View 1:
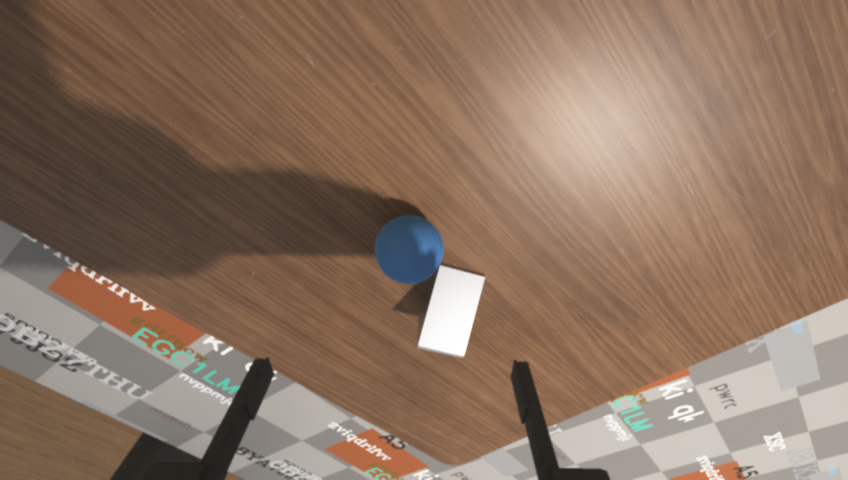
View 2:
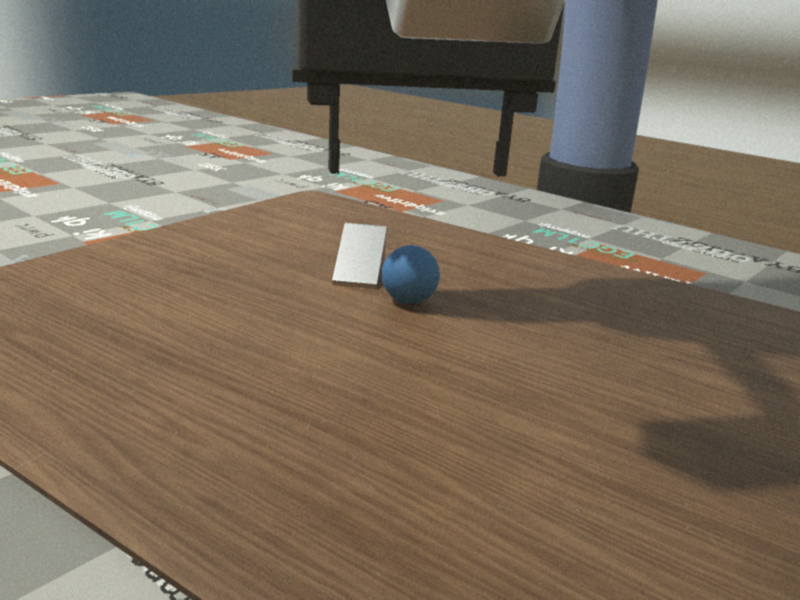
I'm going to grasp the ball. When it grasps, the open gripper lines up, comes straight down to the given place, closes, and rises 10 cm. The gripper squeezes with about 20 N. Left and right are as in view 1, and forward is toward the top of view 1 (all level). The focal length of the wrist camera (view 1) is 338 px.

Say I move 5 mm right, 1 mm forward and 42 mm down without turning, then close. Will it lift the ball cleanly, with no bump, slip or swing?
No

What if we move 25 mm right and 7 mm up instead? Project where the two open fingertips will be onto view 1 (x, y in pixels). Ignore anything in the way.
[337, 384] and [591, 387]

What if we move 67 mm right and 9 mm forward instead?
[465, 349] and [719, 352]
